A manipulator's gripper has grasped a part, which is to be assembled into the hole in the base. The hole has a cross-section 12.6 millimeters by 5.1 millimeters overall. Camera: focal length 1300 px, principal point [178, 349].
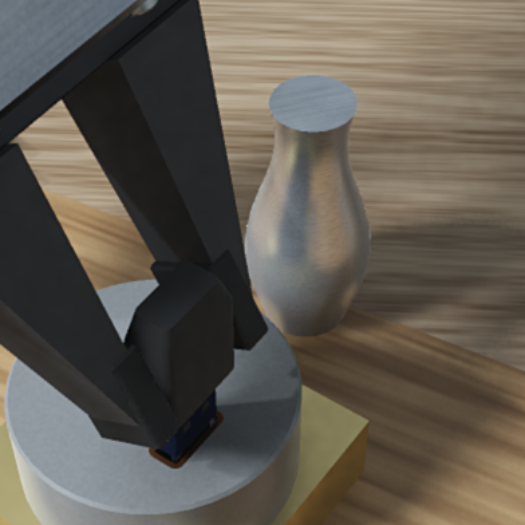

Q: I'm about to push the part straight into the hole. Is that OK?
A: Yes. It's lined up and straight, so slide it straight in.
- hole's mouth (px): [186, 434]
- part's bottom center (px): [187, 430]
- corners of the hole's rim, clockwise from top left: [196, 404], [219, 417], [176, 465], [153, 451]
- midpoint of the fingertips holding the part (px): [186, 383]
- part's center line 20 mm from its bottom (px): [181, 357]
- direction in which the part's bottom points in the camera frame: [0.05, 0.64, 0.77]
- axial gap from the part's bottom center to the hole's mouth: 1.4 mm
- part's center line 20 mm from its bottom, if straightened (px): [181, 357]
